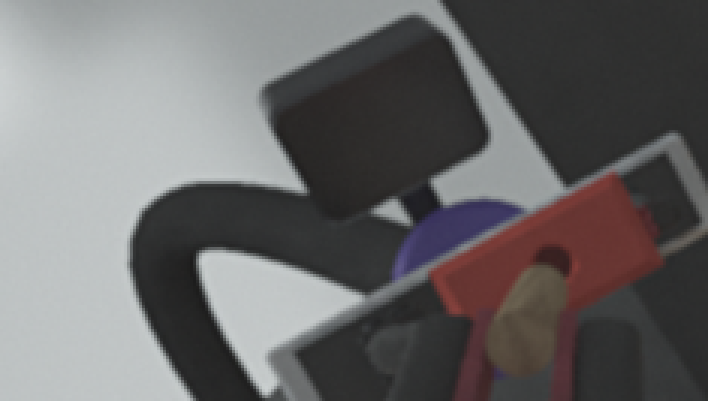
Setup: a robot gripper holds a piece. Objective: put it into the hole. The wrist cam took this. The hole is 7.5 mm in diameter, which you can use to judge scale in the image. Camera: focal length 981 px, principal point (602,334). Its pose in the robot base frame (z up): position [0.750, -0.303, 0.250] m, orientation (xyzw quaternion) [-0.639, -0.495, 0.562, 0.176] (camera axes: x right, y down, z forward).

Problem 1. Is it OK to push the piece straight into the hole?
Not yet. Tilt the piece's back end 5 degrees up in the image, pivoting on its leading end. Then slide it straight in.

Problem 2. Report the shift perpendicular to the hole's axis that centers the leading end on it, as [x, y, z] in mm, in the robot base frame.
[0.0, 0.0, 0.0]

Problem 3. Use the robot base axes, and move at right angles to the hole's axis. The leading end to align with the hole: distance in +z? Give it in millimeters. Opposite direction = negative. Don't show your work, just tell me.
0

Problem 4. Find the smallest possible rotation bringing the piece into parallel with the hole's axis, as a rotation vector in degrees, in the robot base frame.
[0, -3, 4]
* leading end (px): (542,292)
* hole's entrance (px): (553,265)
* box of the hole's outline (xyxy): [533, 245, 573, 286]
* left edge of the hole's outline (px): (532,265)
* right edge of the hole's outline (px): (573,265)
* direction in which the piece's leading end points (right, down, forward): [0.01, -0.20, 0.98]
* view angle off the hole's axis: 3 degrees

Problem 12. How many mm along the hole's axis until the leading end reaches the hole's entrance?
Hard to tell from nearly end-on: probably 56 to 76 mm. A look from the side would help.
